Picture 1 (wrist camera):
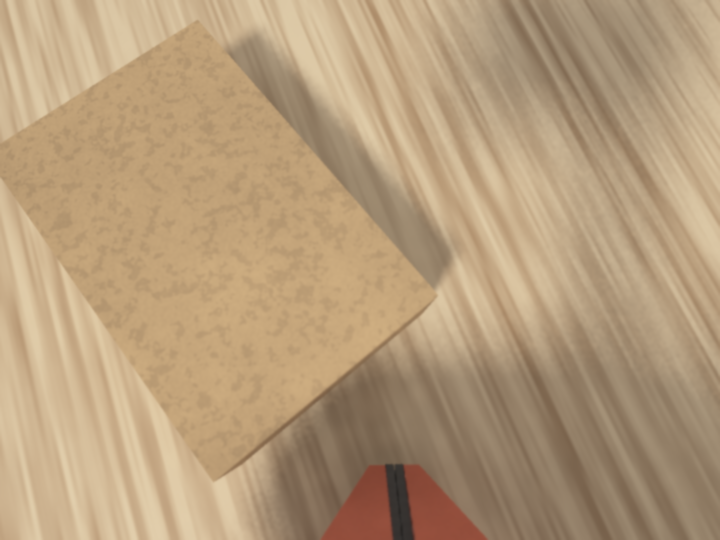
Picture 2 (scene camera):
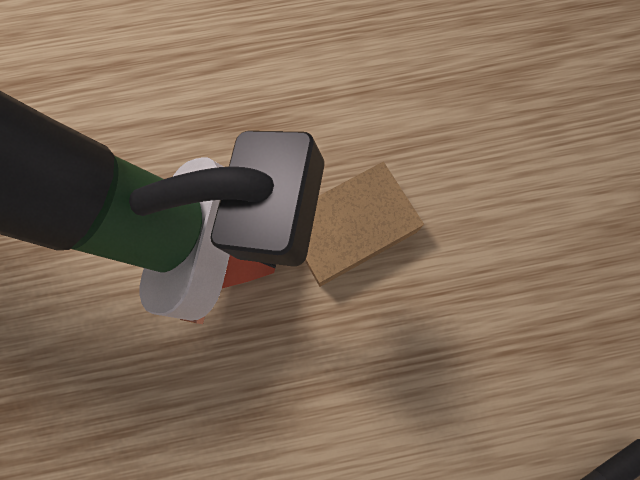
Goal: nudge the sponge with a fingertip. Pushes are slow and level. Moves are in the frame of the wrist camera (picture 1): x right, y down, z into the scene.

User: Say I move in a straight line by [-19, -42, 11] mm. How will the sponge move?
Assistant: It slides, and turns counterclockwise by about 10° (seen from above).

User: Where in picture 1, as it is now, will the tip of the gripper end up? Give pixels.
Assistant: [315, 307]

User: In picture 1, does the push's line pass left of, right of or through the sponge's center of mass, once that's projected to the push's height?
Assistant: Right of it

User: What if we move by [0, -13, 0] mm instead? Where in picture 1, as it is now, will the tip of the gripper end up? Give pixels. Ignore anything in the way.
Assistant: [392, 433]

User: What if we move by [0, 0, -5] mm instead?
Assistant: [394, 501]
